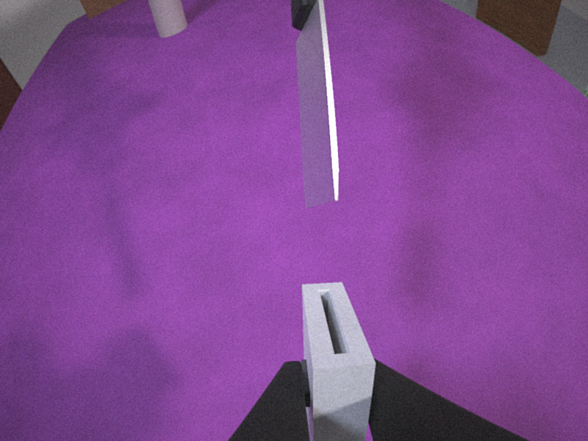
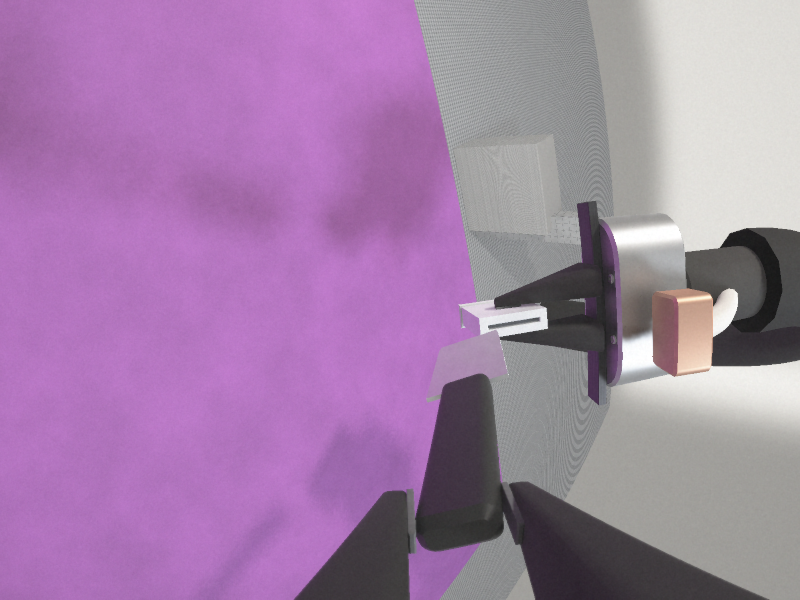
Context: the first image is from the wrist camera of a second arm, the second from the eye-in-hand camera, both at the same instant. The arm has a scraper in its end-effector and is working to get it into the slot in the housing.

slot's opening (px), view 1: (331, 316)
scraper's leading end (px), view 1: (319, 204)
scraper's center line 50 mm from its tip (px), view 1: (310, 55)
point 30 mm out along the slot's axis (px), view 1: (330, 183)
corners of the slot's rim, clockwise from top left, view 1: (319, 290), (328, 289), (347, 351), (334, 352)
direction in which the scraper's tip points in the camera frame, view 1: [0.04, 1.00, -0.04]
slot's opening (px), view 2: (514, 323)
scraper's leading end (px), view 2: (469, 339)
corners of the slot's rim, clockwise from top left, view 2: (488, 325), (539, 317), (539, 321), (488, 330)
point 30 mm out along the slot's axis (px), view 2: (536, 335)
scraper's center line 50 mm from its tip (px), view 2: (467, 374)
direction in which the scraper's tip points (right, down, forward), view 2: [0.16, -0.16, 0.97]
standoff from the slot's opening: 20.4 mm
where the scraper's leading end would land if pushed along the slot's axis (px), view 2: (459, 330)
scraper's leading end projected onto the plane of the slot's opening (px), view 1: (320, 269)

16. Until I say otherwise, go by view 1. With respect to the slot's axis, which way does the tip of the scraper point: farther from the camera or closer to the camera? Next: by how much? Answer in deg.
closer, 15°

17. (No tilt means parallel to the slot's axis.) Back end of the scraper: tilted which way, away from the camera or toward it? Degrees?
Away from the camera, 15°

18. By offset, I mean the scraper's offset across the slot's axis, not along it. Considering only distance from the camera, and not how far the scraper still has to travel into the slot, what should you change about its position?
Move it closer to the camera

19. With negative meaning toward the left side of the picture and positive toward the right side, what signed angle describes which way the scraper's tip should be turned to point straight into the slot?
-2°

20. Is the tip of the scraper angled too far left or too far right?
Too far right

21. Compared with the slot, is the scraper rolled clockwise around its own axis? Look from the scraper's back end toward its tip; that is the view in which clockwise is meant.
no

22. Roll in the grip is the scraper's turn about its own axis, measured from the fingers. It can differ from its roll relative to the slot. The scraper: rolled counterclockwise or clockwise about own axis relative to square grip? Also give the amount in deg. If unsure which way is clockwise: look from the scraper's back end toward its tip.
counterclockwise, 18°
